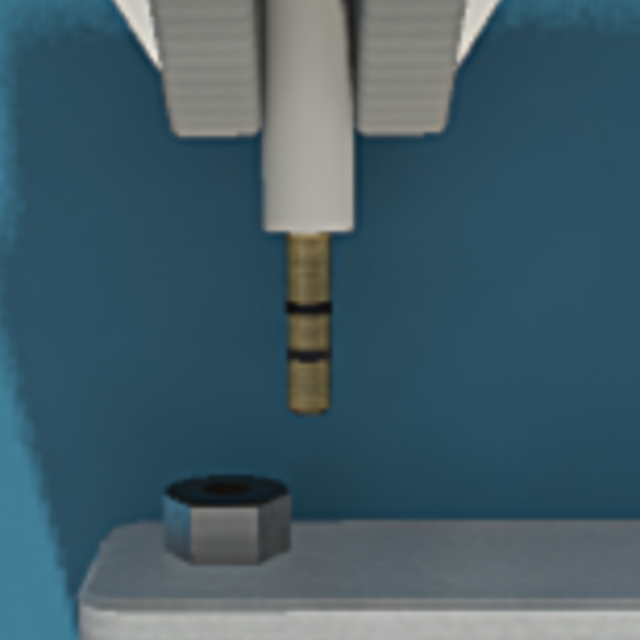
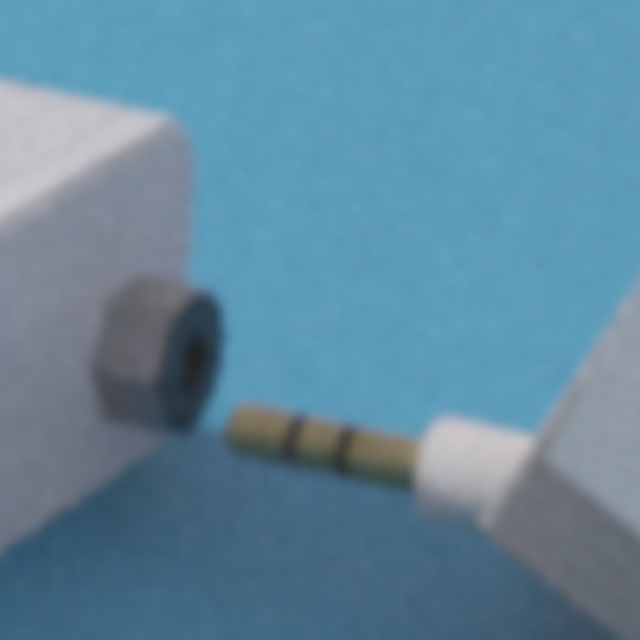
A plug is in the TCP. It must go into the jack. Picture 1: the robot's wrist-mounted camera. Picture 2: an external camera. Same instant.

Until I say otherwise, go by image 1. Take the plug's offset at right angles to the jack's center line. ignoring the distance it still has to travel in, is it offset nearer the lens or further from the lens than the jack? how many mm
further from the lens, 1.1 mm
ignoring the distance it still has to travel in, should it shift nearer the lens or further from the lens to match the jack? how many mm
nearer the lens, 1.1 mm
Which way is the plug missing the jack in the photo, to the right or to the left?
It's missing it to the right.
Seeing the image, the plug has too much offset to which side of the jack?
The right
